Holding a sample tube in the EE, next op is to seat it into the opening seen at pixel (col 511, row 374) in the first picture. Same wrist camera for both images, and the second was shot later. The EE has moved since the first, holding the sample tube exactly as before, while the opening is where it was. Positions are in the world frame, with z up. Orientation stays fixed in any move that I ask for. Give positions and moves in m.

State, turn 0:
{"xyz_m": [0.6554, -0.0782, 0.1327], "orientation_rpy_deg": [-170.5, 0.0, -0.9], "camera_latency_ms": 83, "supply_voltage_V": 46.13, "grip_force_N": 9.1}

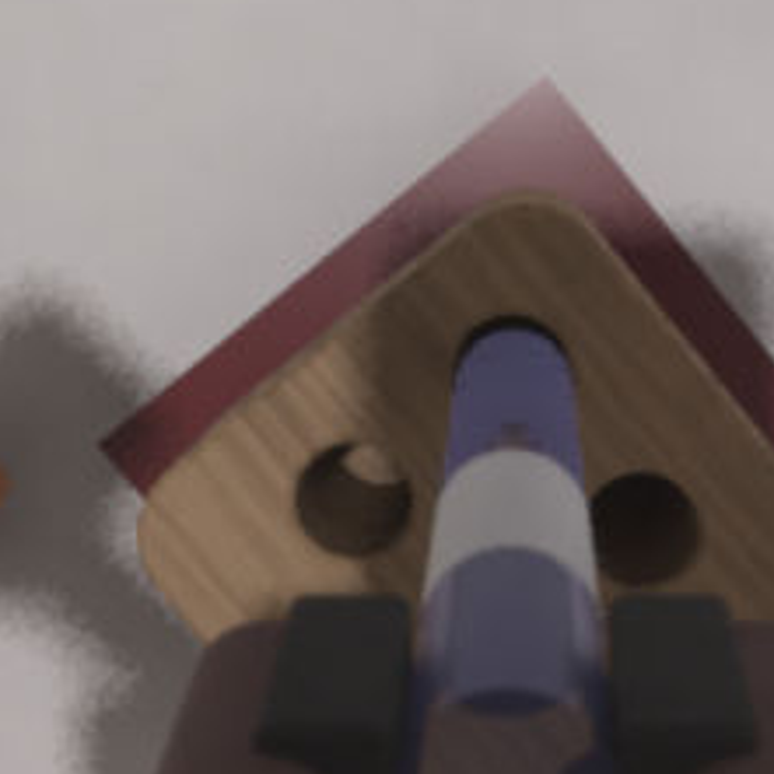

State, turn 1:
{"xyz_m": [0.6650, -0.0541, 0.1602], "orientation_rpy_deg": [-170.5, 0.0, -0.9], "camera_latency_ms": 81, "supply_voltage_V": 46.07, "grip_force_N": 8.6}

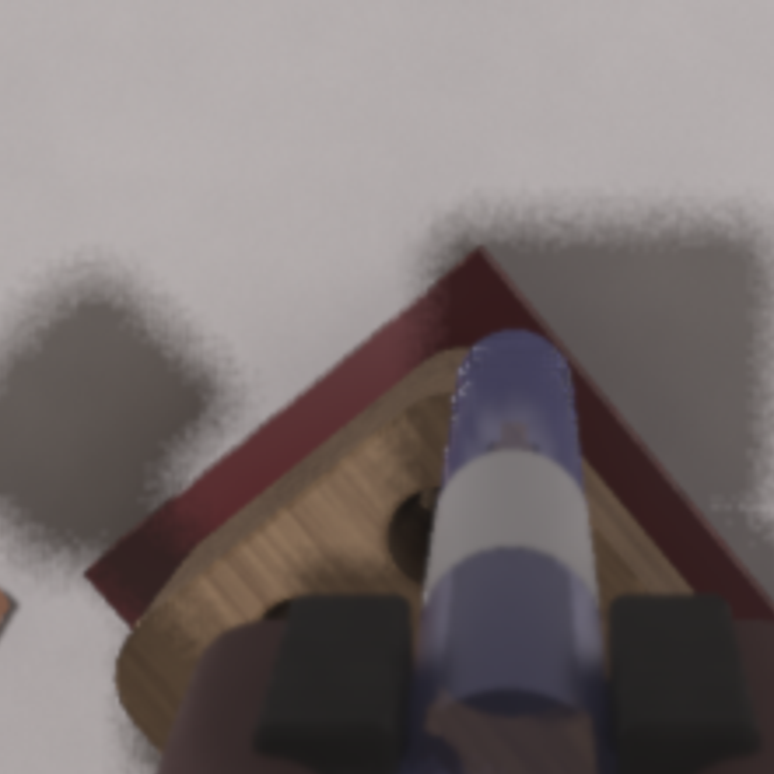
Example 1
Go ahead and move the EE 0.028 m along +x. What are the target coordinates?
[0.6930, -0.0541, 0.1602]
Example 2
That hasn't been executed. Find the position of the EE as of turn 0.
[0.6554, -0.0782, 0.1327]
